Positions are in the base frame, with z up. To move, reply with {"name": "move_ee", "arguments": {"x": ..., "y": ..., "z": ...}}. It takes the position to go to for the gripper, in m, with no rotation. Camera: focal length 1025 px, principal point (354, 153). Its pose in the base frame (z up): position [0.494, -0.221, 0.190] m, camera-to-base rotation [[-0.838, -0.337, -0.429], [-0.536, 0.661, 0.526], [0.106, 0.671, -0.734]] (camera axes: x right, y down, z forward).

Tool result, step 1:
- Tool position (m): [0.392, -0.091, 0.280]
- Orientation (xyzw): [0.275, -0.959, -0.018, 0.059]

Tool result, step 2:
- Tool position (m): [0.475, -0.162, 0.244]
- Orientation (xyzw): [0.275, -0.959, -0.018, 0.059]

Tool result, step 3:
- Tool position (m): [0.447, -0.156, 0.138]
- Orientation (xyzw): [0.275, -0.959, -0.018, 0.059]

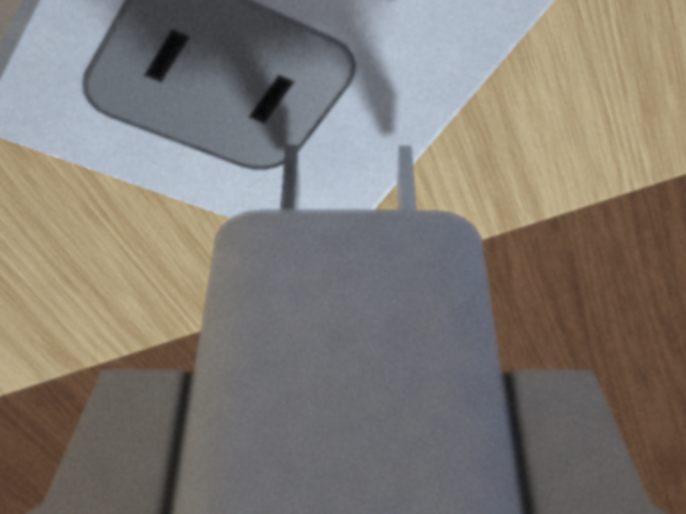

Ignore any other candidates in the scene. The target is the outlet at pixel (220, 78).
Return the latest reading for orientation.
[0.275, -0.959, -0.018, 0.059]
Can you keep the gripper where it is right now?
{"name": "move_ee", "arguments": {"x": 0.447, "y": -0.156, "z": 0.138}}
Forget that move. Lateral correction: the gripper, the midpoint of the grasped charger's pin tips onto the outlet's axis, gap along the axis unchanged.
{"name": "move_ee", "arguments": {"x": 0.464, "y": -0.158, "z": 0.138}}
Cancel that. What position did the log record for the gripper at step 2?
[0.475, -0.162, 0.244]
